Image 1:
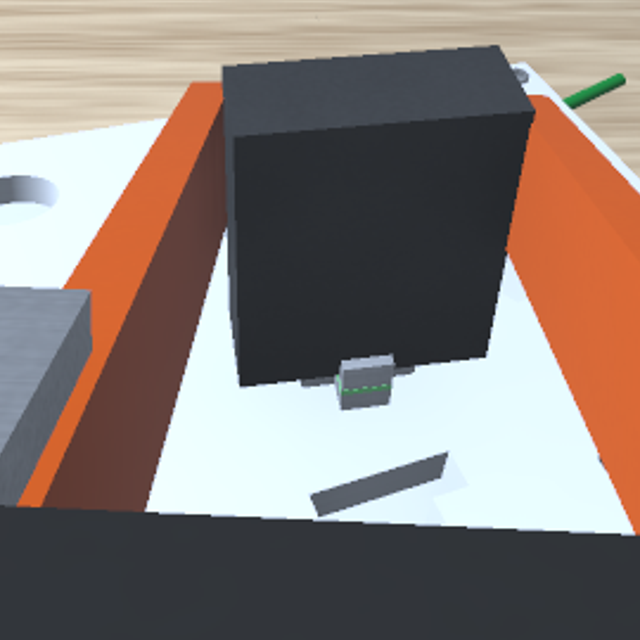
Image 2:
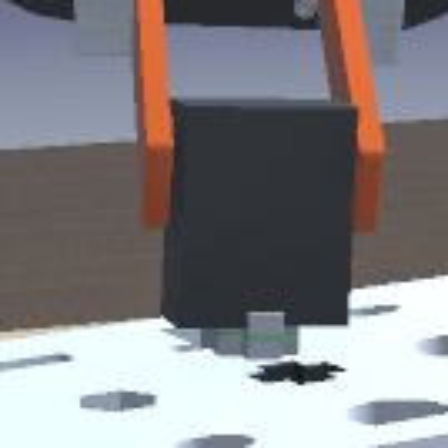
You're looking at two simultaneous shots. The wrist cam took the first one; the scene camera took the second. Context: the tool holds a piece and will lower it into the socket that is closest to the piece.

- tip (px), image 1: (353, 362)
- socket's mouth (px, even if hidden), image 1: (302, 316)
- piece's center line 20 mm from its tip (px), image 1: (361, 261)
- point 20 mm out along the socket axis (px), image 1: (316, 216)
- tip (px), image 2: (253, 352)
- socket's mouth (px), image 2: (296, 372)
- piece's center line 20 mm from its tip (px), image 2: (257, 248)
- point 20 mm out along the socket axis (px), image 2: (293, 267)
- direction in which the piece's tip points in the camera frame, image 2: [-0.05, 0.99, 0.13]
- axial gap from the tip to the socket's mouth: 2 mm
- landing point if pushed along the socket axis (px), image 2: (253, 362)
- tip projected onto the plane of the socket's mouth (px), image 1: (351, 371)

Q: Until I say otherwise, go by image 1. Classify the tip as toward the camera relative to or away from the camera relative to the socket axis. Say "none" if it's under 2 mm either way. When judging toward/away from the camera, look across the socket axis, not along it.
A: toward

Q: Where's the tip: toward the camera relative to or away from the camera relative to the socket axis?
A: toward

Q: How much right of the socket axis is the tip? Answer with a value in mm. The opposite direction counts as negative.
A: +8

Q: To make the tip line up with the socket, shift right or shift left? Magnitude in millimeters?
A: left, 8 mm

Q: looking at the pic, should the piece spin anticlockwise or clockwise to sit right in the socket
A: anticlockwise

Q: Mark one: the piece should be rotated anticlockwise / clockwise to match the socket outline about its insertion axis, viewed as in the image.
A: anticlockwise

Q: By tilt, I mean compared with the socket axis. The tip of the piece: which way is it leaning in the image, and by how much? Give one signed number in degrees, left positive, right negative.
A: -3.9°

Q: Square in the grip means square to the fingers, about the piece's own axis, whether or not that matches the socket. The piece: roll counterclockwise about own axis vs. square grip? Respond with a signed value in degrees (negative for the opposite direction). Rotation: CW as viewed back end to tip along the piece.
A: +11.4

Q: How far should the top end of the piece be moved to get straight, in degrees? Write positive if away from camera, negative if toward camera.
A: +2.1°
